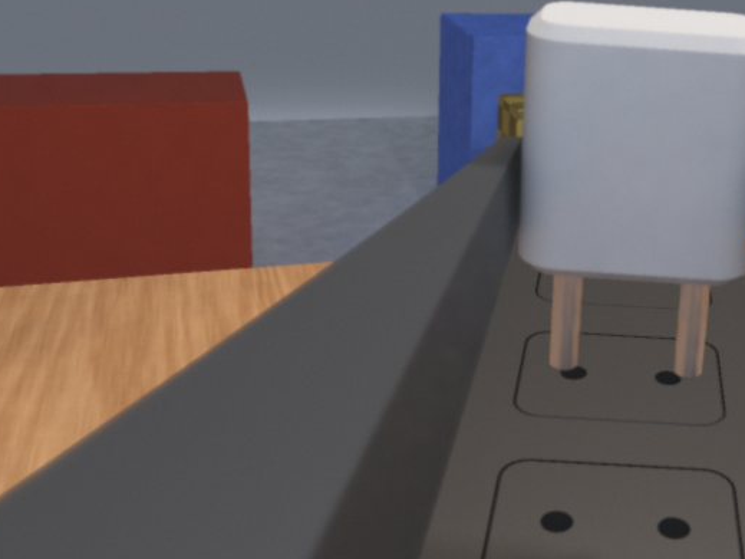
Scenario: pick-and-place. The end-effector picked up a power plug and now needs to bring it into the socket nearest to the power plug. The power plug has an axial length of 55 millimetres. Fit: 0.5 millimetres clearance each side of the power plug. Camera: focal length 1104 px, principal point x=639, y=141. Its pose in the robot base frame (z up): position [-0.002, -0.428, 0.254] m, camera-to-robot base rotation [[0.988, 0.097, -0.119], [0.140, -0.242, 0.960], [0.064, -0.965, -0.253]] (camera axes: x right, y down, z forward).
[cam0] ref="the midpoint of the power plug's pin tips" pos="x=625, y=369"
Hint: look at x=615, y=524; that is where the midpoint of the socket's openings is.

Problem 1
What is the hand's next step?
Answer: It's lined up and straight, so slide it straight in.
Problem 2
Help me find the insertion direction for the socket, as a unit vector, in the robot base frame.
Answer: [-0.01, 0.08, -1.00]
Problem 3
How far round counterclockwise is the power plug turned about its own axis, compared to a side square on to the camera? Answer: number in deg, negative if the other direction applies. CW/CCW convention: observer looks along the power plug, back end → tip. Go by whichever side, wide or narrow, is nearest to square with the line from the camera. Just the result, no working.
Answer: 1
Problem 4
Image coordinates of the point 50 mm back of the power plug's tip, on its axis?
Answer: x=649, y=53
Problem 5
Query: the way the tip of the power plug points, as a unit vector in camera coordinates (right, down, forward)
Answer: [-0.07, 0.94, 0.32]
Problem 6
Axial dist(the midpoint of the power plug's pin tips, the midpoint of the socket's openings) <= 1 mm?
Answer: No
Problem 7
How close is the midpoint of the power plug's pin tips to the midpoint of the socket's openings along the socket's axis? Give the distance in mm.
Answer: 28.7 mm
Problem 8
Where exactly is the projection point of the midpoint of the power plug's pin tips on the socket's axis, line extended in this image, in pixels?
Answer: x=625, y=369
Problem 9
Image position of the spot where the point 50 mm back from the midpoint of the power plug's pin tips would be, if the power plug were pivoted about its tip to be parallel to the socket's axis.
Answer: x=646, y=53
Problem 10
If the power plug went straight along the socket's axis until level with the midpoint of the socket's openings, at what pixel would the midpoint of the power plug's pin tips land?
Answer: x=614, y=524
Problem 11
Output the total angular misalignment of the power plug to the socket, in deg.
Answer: 0°
